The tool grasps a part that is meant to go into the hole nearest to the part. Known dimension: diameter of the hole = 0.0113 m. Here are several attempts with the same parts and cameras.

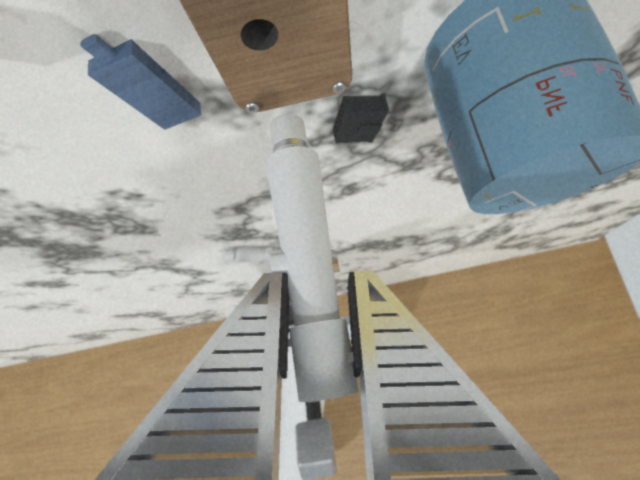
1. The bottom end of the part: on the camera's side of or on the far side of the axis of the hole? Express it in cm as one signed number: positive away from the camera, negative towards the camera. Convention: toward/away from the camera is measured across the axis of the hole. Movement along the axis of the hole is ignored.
+0.48
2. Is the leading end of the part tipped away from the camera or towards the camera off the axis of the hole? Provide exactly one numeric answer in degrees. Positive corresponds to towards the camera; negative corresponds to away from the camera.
0
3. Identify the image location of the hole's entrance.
[259, 35]
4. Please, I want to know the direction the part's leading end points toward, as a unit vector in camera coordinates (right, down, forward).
[-0.16, -0.94, 0.30]

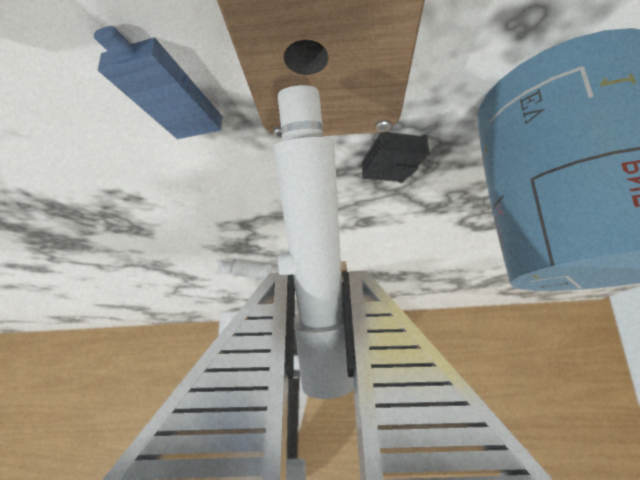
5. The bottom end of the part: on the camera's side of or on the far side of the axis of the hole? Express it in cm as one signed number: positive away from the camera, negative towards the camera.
-0.01
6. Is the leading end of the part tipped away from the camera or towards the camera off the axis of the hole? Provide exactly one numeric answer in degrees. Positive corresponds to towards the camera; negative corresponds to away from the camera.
+23
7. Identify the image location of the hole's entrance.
[306, 58]
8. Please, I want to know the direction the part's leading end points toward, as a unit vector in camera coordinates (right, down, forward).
[-0.10, -0.99, -0.08]

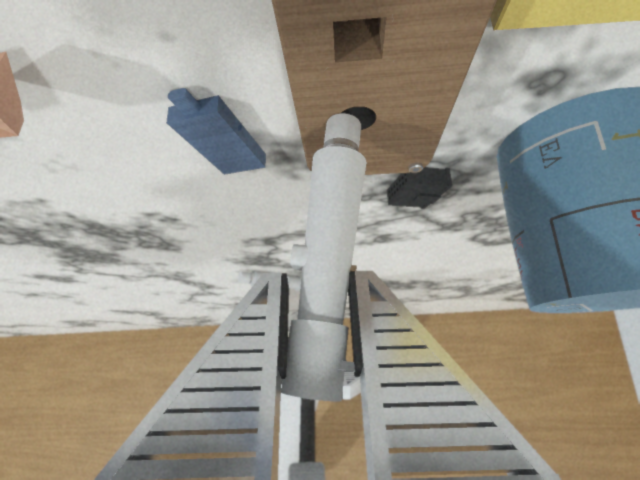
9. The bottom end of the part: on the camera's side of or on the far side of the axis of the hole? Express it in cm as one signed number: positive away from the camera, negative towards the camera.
+0.06
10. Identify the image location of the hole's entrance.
[356, 119]
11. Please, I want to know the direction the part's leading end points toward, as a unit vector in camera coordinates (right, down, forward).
[0.12, -0.94, 0.31]

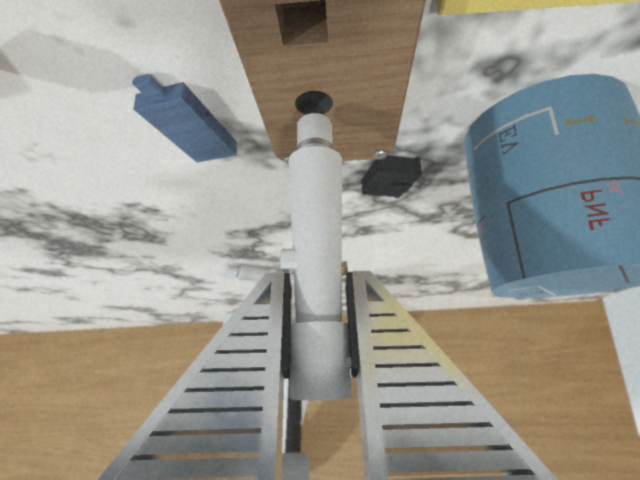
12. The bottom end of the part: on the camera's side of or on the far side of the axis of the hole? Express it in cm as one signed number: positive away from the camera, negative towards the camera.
0.00
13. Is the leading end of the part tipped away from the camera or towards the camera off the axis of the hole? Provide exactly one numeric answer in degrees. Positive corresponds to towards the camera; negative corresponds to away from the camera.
0
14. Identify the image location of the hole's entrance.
[314, 103]
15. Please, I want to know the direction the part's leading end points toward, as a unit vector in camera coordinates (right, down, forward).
[-0.02, -0.95, 0.32]

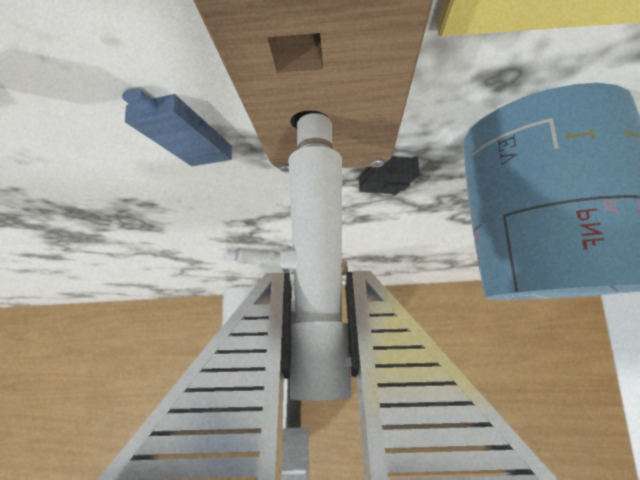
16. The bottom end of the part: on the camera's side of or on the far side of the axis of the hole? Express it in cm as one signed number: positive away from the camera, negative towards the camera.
+0.04
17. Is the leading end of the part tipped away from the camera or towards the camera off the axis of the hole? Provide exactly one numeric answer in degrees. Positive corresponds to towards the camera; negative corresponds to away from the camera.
-5
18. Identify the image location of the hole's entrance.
[309, 121]
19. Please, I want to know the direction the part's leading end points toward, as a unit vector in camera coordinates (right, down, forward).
[-0.02, -0.95, 0.32]

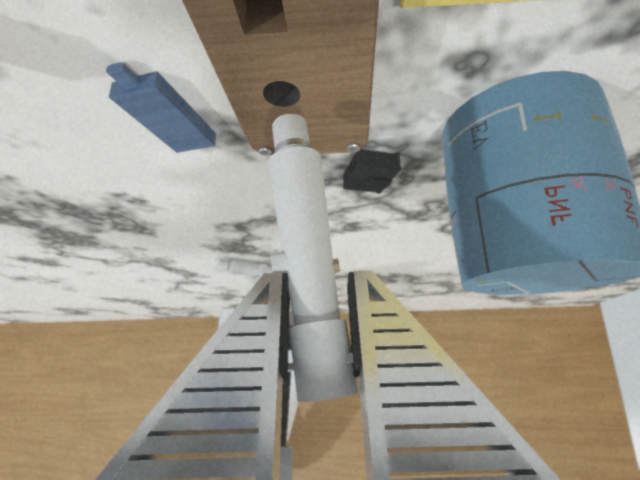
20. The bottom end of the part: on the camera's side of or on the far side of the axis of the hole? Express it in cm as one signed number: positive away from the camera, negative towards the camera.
-0.11
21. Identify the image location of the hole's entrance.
[281, 94]
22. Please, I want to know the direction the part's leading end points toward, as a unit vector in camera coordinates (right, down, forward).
[-0.14, -0.94, 0.30]

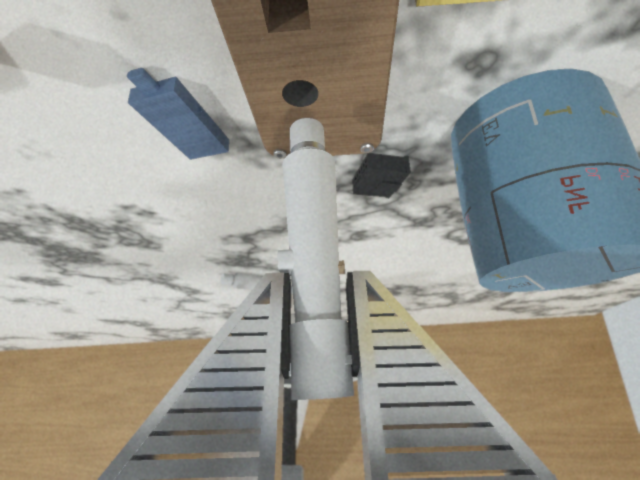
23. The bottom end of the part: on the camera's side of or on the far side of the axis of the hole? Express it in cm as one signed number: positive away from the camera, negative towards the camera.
+0.03
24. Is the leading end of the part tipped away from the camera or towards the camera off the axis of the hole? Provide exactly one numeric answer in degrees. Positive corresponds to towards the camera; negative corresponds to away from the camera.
0
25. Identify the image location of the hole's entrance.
[300, 94]
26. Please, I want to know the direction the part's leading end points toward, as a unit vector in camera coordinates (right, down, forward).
[-0.06, -0.93, 0.36]

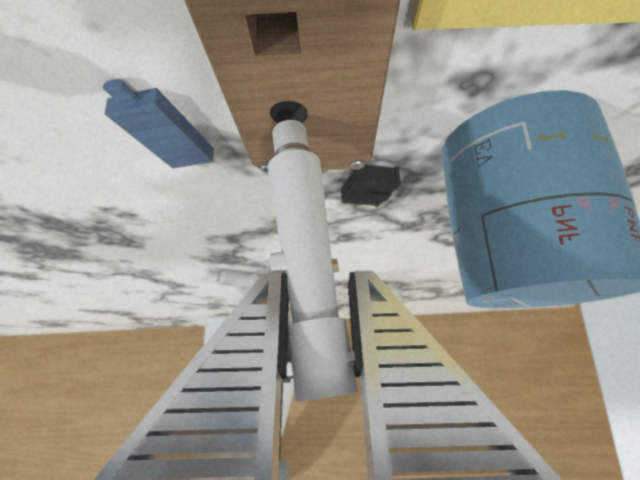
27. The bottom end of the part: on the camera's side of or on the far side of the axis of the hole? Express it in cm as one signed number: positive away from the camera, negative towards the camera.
+0.26
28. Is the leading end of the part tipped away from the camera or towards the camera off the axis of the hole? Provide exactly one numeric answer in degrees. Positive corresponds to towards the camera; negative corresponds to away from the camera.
-3
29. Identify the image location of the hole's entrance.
[288, 113]
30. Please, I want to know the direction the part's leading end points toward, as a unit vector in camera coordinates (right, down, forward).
[-0.14, -0.92, 0.37]
